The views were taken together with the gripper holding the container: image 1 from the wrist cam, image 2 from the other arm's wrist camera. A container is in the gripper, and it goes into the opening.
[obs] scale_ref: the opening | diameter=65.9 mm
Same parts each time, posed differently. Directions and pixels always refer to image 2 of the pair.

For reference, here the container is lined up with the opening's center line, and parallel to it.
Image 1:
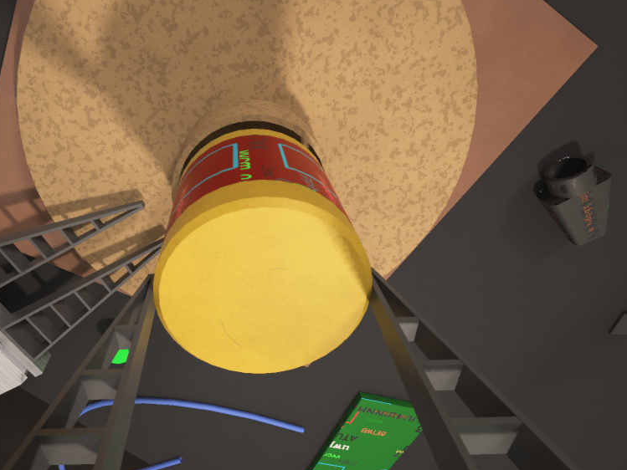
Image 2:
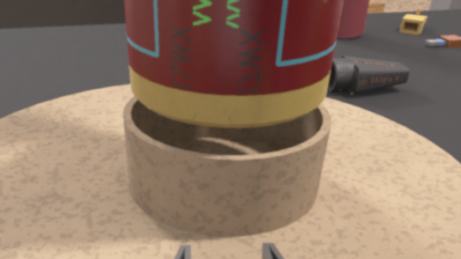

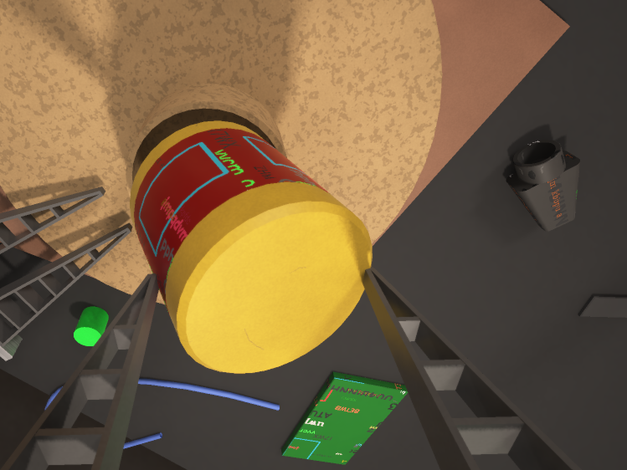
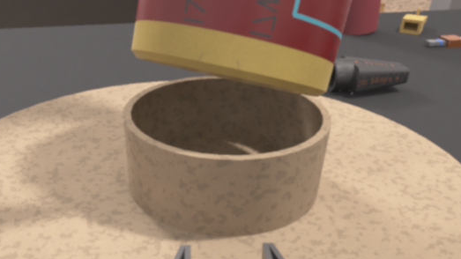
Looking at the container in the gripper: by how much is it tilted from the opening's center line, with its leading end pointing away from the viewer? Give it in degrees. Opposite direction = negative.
-20

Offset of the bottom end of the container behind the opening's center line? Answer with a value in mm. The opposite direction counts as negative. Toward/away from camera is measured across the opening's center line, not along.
0.1
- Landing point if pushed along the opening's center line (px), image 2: [225, 110]

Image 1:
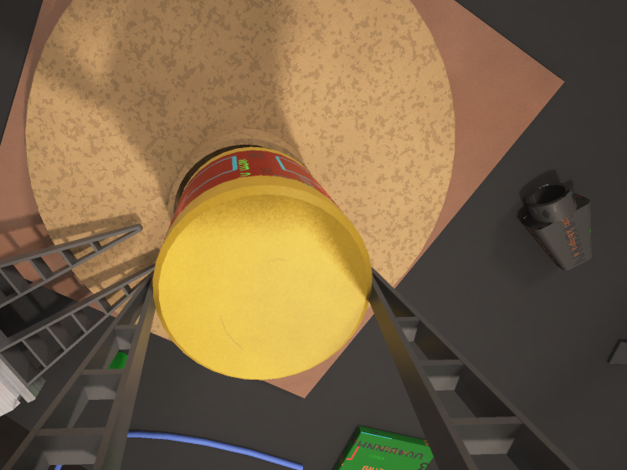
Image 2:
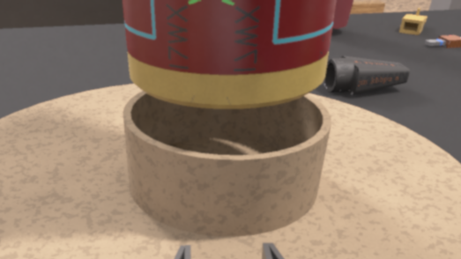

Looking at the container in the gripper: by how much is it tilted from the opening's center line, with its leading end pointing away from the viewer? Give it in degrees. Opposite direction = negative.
-1

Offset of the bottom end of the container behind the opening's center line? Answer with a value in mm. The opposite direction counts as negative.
3.1
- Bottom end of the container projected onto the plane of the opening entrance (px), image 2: [224, 107]
